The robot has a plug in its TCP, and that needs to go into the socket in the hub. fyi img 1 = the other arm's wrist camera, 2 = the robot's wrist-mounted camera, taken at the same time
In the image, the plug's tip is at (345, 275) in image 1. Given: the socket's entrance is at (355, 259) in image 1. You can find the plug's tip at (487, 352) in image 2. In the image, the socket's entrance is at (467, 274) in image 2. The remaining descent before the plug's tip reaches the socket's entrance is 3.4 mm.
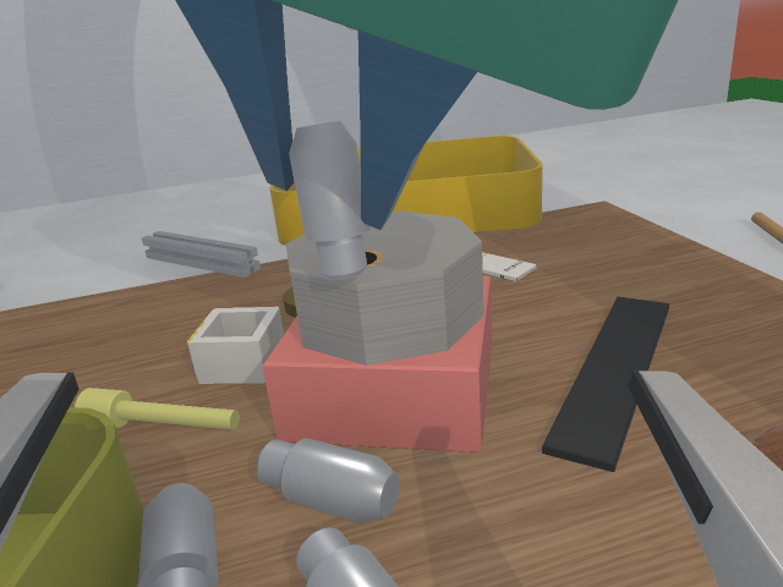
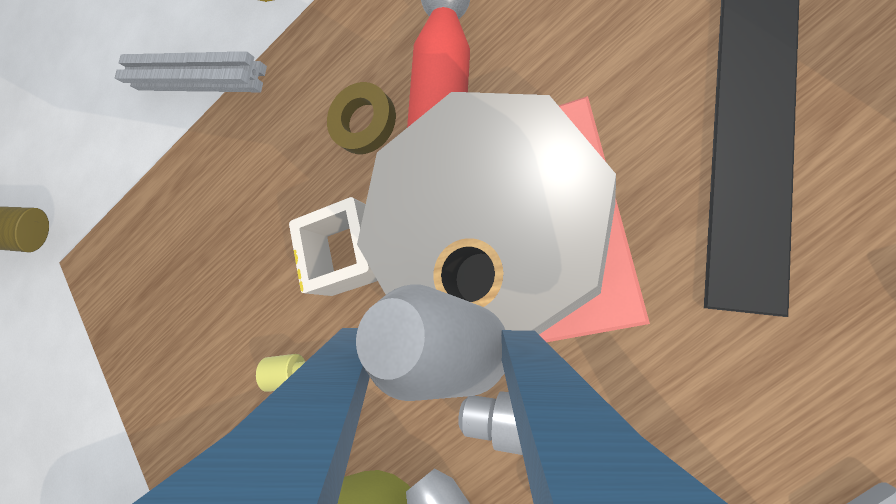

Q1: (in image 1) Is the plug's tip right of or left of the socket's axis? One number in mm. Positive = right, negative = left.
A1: -4.1
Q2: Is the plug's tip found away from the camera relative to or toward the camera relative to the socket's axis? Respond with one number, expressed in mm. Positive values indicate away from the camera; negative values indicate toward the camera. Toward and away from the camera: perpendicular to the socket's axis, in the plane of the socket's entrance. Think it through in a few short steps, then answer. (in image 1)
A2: Image 1: tip at (345, 275), socket at (355, 259)
Image 2: tip at (487, 352), socket at (467, 274)
Let g be the gap along the axis, d the offset away from image 1's camera, and s the offset to the right in image 1
s ≈ -4.1 mm
In image 1 it looks -4.6 mm out along the axis: 0.93 g + 0.37 d = -4.6
In image 2 it looks 17.1 mm across the axis (down is positive): -0.67 d - 0.75 s = 17.1
Solving: g = 3.4 mm, d = -20.9 mm
Answer: -20.9
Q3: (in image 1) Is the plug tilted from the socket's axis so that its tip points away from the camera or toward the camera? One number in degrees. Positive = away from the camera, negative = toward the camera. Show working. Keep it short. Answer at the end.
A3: If it were straight, the plug would be seen about 67° from end-on
It's seen about 75° from end-on
Its tail end leans 75 - 67 = 8° away from the camera, so its tip points toward the camera
Answer: -8
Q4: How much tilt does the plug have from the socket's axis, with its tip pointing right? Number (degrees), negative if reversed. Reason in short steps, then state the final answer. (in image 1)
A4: Tip at (345, 275)
30 mm back along its center line: (329, 182)
If it were straight, that would be at (333, 184)
The difference has a component of 4.5 px left
At about 3.28 px/mm, that's 4.5 / 3.28 = 1.4 mm
Its tail end leans asin(1.4 / 30) = 3° that way, so its tip points right
Answer: 3
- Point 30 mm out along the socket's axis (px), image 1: (345, 176)
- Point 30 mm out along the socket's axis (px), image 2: (427, 260)
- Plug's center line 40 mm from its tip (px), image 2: (411, 341)
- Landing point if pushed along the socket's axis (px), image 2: (490, 351)
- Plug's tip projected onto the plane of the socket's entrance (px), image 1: (346, 284)
